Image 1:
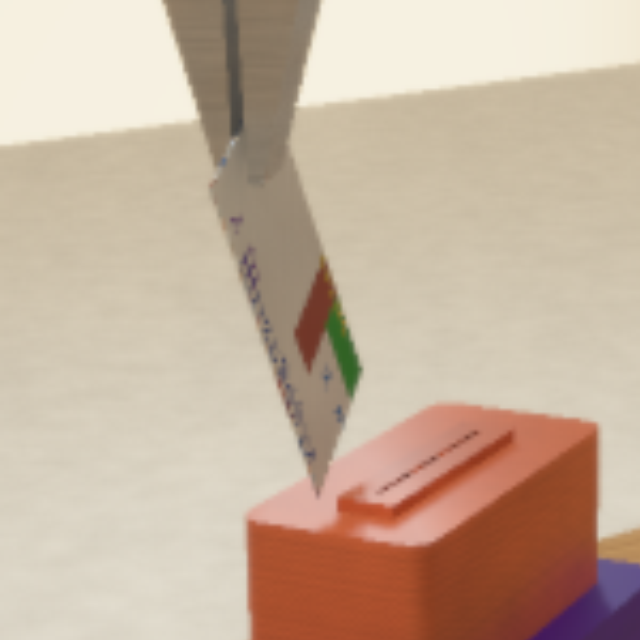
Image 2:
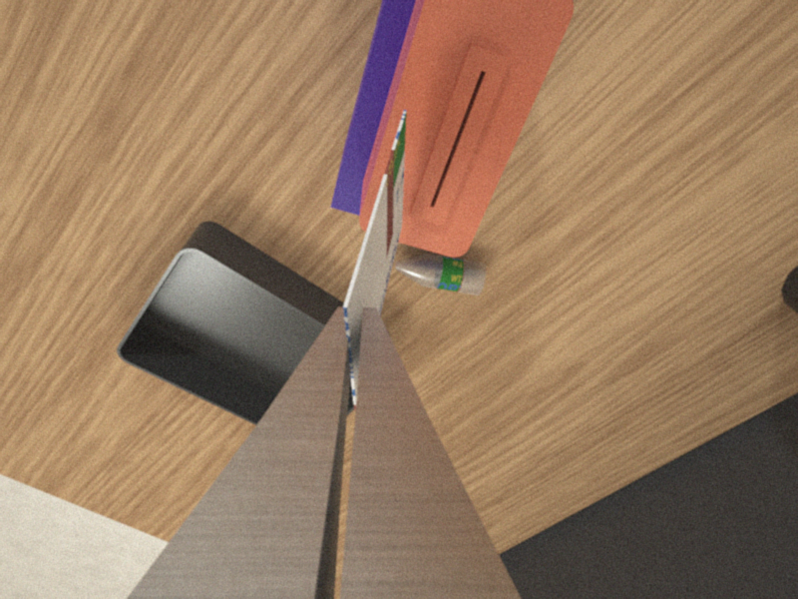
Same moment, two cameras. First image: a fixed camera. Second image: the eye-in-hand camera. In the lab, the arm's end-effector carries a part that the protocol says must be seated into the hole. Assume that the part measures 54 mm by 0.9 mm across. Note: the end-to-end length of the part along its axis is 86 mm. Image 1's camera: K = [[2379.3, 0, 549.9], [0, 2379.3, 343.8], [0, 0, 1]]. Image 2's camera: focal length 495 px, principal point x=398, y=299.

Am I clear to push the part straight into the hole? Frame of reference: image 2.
Not yet. Swing the part's rear end 15° right and 15° closer to the camera, pivoting on its tip. Twist it 15° clockwise, as seen from its rear end. Shift the part 22.4 mm right and 2.8 mm closer to the camera. Then push it straight in.
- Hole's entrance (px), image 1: x=429, y=461
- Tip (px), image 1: x=340, y=431
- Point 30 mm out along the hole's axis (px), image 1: x=428, y=346
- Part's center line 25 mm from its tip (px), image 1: x=312, y=348
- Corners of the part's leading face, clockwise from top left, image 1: x=358, y=373, x=361, y=373, x=321, y=493, x=318, y=493
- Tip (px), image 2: x=403, y=174
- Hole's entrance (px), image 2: x=455, y=144
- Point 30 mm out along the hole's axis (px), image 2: x=466, y=170
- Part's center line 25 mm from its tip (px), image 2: x=391, y=218
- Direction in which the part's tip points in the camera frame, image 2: [0.17, -0.77, 0.61]
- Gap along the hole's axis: 9.8 mm
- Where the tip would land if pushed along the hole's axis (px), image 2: x=402, y=166
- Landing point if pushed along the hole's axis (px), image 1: x=341, y=468
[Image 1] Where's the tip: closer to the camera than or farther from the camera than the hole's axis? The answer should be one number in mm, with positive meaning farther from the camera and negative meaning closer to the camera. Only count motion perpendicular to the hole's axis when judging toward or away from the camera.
-4.5
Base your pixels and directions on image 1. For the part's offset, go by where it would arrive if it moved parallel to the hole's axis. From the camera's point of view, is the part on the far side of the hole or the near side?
The near side
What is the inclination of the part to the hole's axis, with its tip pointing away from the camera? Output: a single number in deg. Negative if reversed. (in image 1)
16
